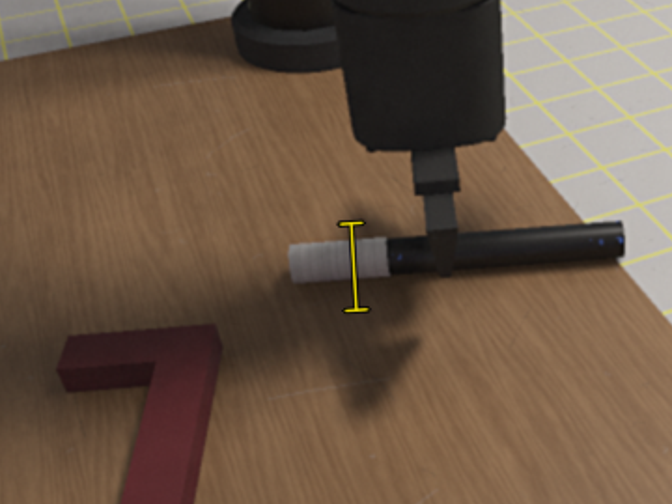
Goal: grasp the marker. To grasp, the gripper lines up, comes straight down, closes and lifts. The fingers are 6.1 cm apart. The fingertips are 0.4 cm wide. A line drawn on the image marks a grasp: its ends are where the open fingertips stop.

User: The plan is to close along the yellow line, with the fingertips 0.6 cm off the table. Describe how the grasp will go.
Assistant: It's held firmly, and lifts cleanly.
